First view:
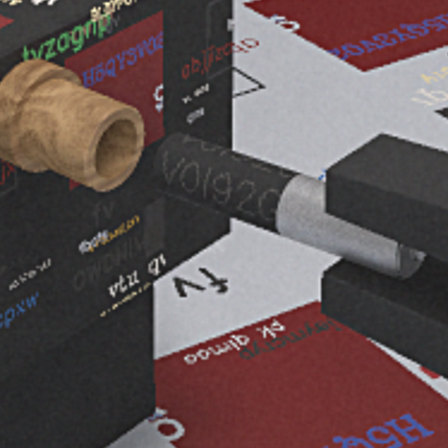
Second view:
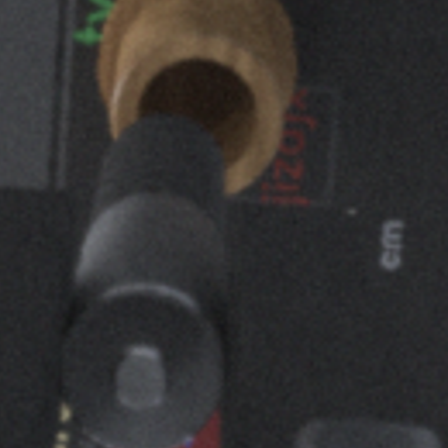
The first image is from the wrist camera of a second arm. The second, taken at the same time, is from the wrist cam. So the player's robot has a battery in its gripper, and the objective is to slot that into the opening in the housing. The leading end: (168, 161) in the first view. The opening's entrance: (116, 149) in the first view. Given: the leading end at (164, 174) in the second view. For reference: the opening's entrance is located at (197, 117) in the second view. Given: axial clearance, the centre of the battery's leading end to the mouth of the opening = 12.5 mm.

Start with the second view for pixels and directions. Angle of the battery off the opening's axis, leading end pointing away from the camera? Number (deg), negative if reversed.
4
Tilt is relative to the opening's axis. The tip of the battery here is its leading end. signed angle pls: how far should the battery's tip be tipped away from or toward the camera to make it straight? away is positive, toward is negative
-4°
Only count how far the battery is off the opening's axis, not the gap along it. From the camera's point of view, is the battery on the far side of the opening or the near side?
The far side
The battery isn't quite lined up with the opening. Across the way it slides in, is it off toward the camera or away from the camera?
away
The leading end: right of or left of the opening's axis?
Left
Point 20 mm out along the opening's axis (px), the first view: (208, 188)
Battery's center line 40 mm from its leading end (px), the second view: (144, 347)
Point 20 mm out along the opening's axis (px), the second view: (196, 195)
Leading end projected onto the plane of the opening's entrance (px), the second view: (167, 127)
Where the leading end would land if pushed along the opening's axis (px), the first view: (111, 137)
